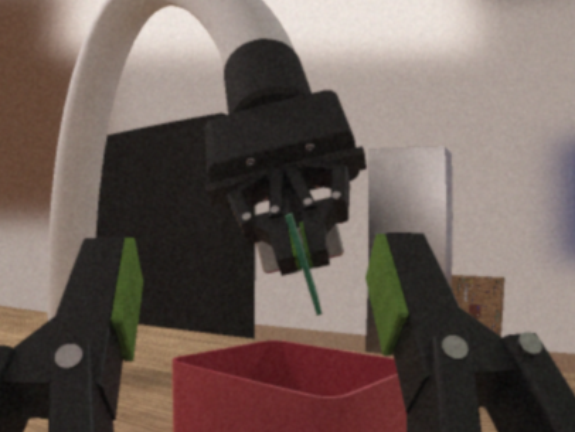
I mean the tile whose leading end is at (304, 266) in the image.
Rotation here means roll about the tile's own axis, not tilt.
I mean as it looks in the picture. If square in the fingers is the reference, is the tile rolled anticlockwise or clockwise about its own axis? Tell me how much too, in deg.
5 degrees anticlockwise
